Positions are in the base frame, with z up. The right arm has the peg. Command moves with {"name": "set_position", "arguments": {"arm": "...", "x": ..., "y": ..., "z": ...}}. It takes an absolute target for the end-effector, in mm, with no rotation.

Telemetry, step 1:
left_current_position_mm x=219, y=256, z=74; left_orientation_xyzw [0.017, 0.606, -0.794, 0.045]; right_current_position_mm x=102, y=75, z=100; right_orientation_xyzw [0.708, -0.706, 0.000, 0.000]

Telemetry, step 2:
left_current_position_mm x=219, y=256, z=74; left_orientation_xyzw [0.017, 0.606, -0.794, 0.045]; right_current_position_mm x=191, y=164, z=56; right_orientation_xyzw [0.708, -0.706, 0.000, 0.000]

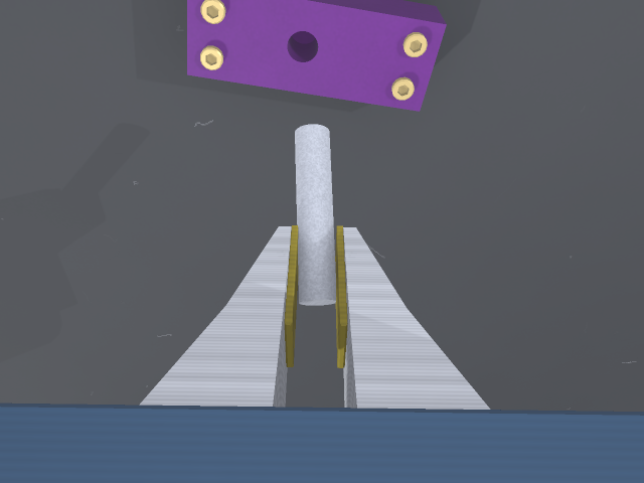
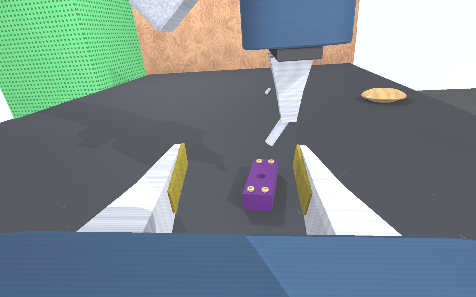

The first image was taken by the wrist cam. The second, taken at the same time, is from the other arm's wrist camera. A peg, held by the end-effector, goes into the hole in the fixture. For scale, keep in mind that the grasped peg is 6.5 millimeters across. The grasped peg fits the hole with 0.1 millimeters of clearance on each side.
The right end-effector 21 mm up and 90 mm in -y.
{"name": "set_position", "arguments": {"arm": "right", "x": 191, "y": 74, "z": 77}}
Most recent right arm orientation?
[0.708, -0.706, 0.000, 0.000]
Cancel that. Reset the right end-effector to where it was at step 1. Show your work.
Now at x=191, y=164, z=56
Move by x=-89, y=-89, z=44
x: 191 - 89 = 102
y: 164 - 89 = 75
z: 56 + 44 = 100
Answer: {"name": "set_position", "arguments": {"arm": "right", "x": 102, "y": 75, "z": 100}}
